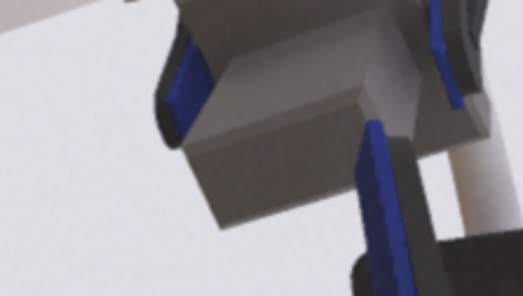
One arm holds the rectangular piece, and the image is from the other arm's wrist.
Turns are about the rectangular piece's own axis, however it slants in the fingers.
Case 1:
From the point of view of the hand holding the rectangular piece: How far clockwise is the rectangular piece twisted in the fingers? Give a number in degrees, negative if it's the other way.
8
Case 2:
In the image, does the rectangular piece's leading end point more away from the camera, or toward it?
toward
